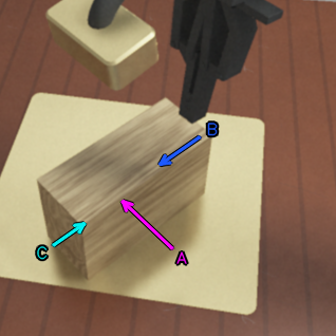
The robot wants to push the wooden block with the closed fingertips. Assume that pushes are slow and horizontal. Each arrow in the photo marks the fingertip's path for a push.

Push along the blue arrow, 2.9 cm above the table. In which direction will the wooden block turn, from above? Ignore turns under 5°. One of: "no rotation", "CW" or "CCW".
no rotation
